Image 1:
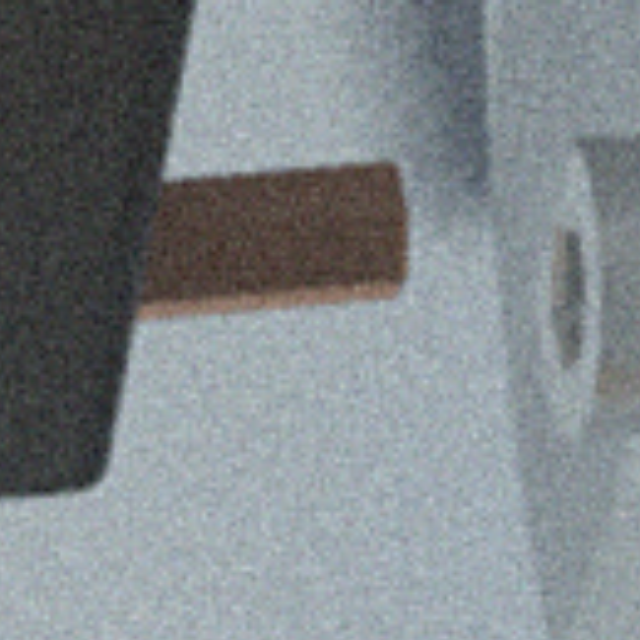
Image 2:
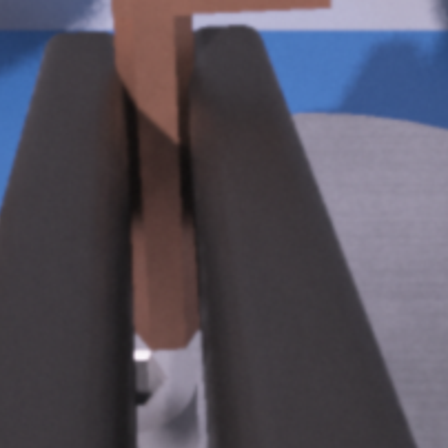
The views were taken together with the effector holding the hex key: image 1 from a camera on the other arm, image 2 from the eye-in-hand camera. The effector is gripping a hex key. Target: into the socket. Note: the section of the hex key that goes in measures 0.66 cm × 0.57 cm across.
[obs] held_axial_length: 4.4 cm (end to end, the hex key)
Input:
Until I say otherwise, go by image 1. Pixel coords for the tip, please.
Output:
[401, 229]

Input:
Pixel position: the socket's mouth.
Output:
[567, 290]

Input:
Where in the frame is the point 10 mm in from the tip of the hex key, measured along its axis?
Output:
[189, 248]

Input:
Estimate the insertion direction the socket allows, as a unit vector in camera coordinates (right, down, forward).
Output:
[1.00, -0.07, 0.05]

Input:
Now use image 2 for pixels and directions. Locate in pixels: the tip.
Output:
[167, 331]

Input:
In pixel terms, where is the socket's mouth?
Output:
[128, 379]

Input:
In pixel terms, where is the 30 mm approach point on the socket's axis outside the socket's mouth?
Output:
[110, 159]

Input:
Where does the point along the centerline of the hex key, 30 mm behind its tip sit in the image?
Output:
[156, 87]

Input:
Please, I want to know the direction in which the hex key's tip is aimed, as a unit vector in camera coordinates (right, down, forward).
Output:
[0.00, 0.79, 0.61]

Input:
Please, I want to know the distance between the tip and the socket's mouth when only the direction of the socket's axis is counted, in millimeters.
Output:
7 mm

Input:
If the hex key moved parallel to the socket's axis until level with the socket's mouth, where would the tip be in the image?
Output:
[170, 379]

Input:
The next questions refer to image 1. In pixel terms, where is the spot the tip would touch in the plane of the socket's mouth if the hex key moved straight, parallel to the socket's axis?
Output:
[553, 220]

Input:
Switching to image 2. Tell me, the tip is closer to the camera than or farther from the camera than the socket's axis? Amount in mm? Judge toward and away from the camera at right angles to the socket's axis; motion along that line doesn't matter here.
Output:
0 mm

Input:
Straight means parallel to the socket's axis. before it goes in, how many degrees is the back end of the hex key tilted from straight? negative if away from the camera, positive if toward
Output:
-2°

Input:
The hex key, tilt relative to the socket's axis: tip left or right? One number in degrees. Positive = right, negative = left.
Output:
0

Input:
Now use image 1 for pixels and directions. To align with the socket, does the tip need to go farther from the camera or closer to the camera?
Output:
Closer
